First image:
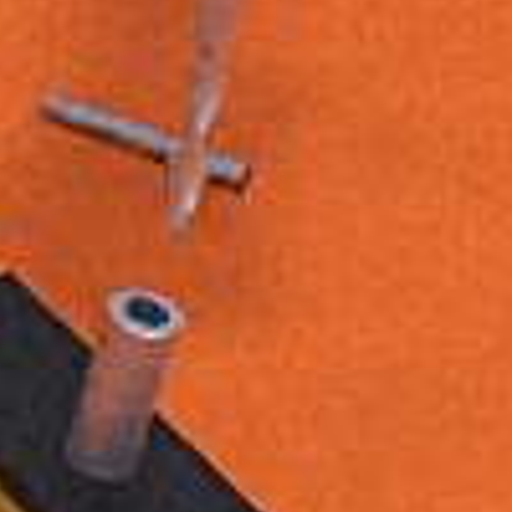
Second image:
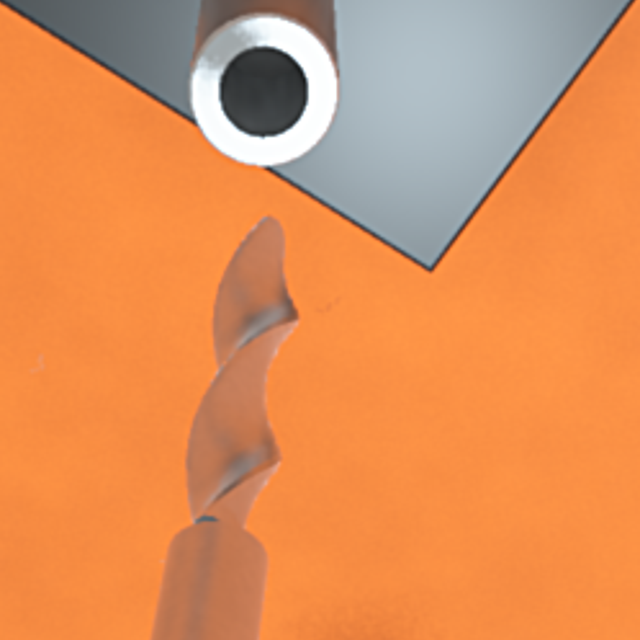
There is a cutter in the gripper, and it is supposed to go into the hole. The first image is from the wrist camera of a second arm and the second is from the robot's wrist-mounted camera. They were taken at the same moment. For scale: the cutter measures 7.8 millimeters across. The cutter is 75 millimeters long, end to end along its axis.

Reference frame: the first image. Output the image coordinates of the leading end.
(173, 225)
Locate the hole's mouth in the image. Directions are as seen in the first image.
(146, 312)
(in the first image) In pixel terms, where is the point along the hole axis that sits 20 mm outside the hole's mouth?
(173, 229)
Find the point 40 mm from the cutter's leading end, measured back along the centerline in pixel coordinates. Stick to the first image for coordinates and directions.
(209, 48)
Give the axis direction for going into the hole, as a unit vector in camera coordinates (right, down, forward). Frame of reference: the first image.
[-0.26, 0.72, 0.64]
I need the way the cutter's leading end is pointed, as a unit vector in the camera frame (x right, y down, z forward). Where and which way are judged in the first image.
[-0.14, 0.65, 0.74]
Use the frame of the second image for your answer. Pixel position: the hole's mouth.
(263, 93)
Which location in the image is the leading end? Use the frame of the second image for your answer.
(266, 252)
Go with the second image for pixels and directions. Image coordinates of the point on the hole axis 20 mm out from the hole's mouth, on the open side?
(260, 166)
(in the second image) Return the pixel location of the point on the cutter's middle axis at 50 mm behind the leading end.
(205, 633)
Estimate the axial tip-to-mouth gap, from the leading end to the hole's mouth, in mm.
24.6 mm
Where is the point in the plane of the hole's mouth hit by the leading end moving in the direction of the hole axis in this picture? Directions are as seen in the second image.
(269, 155)
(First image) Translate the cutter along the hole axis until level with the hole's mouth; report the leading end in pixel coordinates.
(139, 329)
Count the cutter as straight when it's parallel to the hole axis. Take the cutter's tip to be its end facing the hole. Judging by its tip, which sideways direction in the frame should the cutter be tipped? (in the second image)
Left
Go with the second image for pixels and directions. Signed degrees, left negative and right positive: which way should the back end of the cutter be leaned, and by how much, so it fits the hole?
+4°
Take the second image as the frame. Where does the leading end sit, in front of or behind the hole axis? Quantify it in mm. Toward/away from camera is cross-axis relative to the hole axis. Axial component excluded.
behind, 6.4 mm
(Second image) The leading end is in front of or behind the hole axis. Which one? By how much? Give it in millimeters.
behind, 6.4 mm
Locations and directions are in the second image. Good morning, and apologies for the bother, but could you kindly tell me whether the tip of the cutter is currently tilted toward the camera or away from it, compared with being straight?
Toward
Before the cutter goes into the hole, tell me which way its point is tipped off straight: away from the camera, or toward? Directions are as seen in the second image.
Toward
